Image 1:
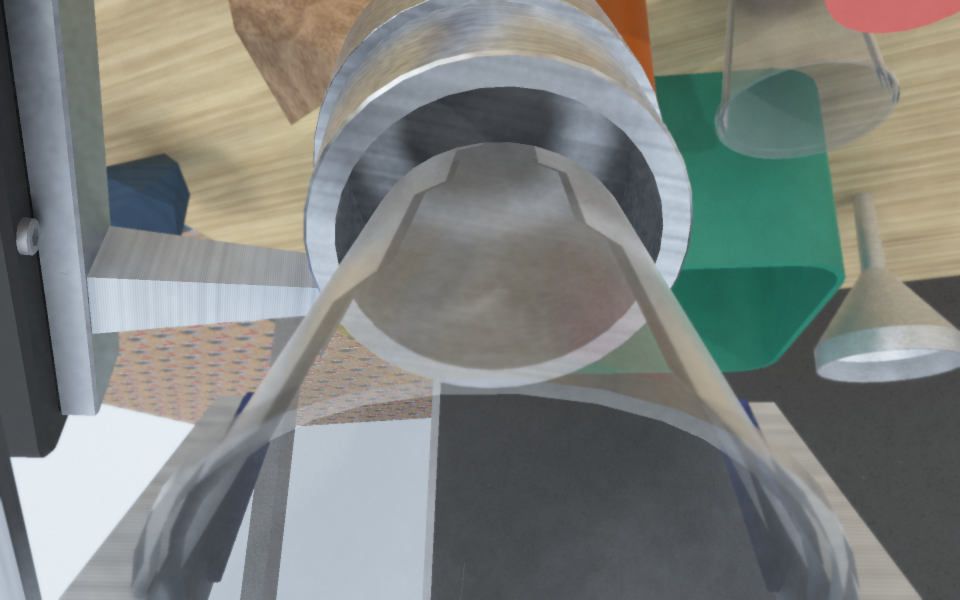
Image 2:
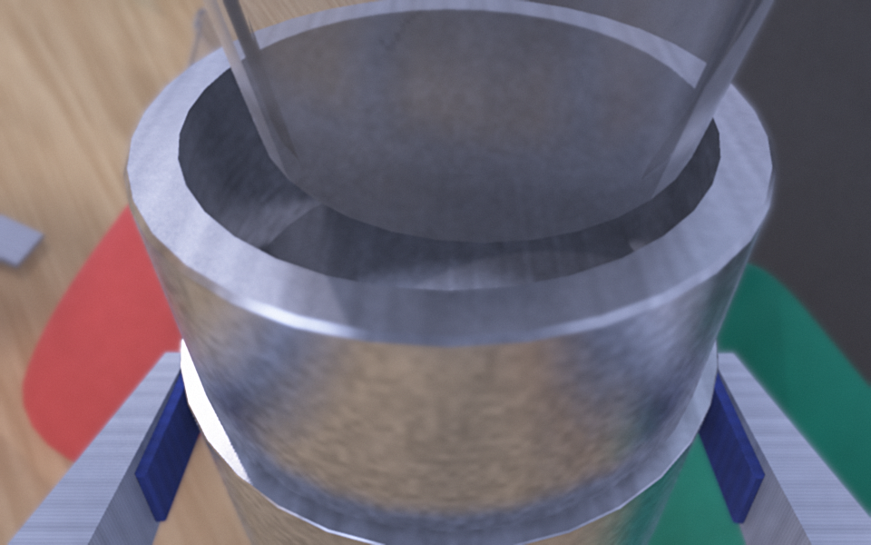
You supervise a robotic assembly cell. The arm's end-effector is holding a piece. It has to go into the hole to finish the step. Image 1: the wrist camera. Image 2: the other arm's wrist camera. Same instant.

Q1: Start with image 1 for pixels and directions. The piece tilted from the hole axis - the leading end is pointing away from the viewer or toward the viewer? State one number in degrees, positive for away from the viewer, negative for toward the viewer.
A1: 1
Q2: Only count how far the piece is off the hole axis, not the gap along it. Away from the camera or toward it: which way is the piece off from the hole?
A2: away
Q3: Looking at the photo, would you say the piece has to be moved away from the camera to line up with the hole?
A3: No
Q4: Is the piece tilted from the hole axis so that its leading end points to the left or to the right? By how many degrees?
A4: right, 4 degrees
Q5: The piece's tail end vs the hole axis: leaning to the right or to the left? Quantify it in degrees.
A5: left, 4 degrees
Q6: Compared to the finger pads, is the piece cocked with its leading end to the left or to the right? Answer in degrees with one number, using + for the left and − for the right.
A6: 0
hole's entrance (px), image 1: (500, 246)
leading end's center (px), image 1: (499, 268)
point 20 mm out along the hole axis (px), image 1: (513, 351)
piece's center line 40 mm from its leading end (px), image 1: (493, 540)
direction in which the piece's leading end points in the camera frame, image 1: [0.02, -0.58, 0.82]
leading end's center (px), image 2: (476, 90)
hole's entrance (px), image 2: (448, 109)
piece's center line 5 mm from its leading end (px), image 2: (479, 27)
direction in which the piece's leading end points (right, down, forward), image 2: [0.01, 0.68, 0.74]
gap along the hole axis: 1 mm
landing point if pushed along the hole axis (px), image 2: (476, 107)
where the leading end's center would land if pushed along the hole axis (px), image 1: (498, 261)
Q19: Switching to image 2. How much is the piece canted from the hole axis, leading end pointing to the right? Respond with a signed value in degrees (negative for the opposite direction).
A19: 0
